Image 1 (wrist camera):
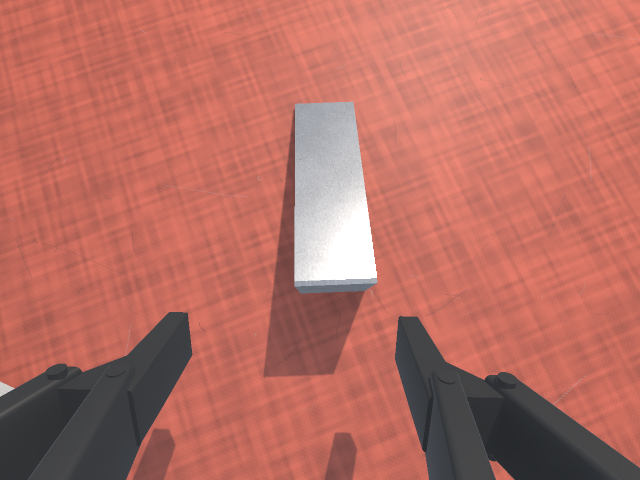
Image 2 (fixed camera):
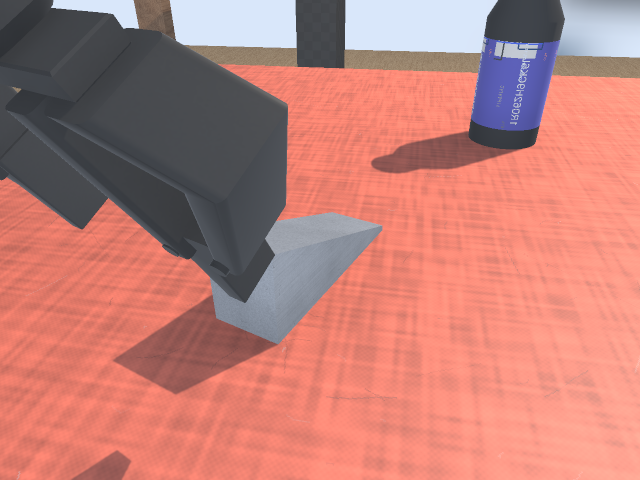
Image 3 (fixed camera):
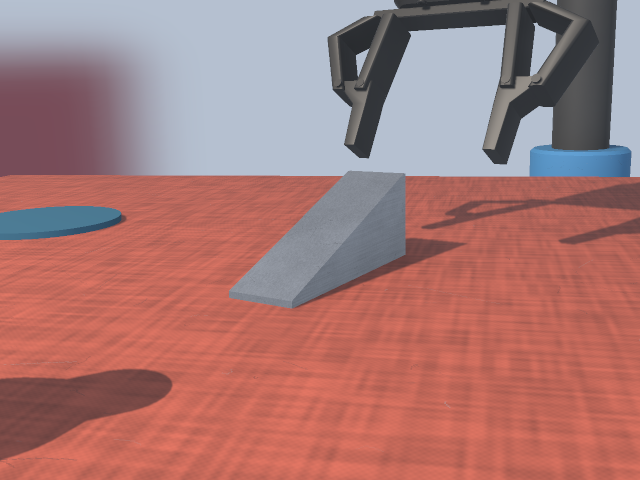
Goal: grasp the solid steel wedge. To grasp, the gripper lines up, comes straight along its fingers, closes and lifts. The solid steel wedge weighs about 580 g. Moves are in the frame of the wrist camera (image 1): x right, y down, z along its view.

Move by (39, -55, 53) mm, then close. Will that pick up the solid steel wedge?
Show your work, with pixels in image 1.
Open fingertips: (306, 196) and (453, 198)
Their height above the table: 9 mm
Way in: a finger hits the solid steel wedge at (302, 232).
Answer: No
